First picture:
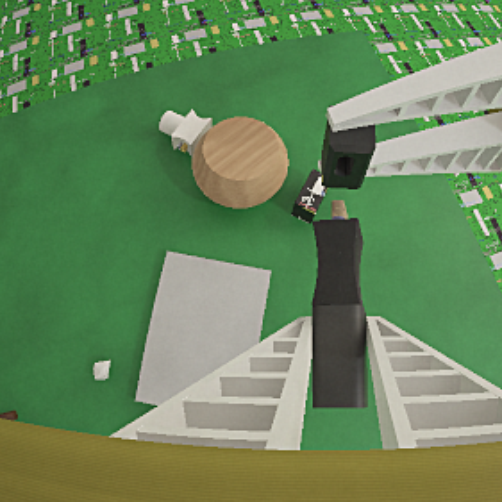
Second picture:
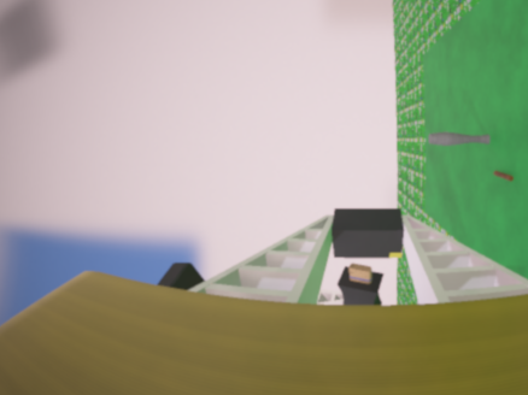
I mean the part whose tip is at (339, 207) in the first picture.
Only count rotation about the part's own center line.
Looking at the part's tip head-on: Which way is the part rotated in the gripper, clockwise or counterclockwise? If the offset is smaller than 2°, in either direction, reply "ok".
Clockwise
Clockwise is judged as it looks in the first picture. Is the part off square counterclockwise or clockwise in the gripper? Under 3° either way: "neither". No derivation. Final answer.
Counterclockwise
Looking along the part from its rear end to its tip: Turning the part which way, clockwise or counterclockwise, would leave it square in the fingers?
Clockwise
